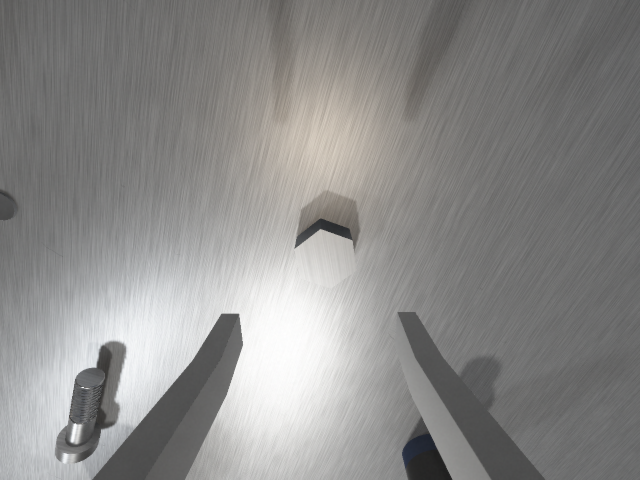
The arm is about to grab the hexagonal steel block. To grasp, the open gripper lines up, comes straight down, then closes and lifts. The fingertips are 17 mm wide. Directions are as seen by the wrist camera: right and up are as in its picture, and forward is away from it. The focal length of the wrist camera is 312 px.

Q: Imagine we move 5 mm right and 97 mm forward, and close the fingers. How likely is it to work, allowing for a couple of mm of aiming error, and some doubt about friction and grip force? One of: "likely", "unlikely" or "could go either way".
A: unlikely

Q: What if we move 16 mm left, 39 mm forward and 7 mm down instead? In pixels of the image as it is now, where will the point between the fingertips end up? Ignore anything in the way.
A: (289, 320)

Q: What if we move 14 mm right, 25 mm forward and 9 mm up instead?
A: (345, 296)

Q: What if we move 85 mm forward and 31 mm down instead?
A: (319, 338)
